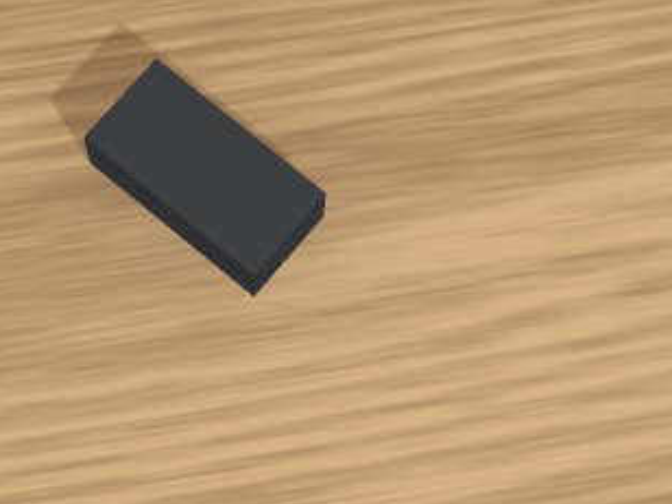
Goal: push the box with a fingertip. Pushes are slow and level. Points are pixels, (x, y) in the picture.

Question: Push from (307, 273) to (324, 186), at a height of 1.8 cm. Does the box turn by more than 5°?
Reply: Yes.
